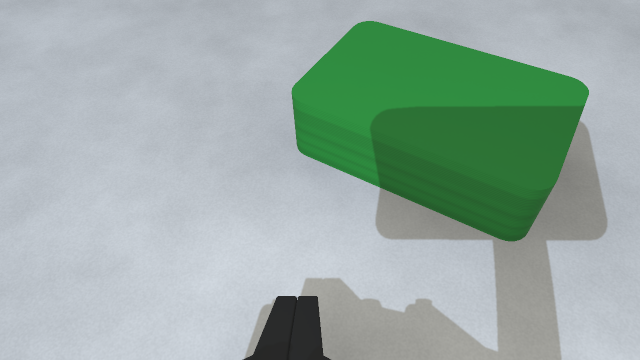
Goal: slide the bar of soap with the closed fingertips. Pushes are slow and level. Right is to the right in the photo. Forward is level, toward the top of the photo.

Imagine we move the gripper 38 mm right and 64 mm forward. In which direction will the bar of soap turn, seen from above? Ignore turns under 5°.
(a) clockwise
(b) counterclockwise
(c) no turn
c
